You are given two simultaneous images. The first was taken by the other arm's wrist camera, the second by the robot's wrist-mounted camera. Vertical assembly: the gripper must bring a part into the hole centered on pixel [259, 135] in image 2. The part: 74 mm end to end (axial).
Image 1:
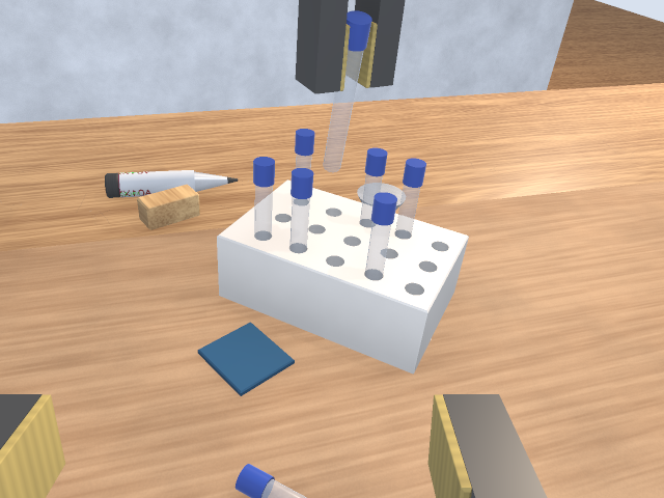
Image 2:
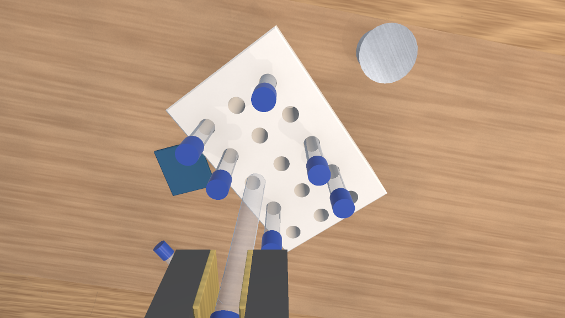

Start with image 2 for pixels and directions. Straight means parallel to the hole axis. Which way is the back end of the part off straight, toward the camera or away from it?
Away from the camera, by 15°.

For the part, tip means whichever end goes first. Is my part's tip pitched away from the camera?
No.

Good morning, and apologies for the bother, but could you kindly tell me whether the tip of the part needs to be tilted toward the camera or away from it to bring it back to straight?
Away

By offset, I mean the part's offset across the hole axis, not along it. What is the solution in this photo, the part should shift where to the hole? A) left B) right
A

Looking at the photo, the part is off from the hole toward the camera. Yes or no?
No

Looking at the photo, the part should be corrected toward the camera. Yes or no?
Yes

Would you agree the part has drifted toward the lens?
No
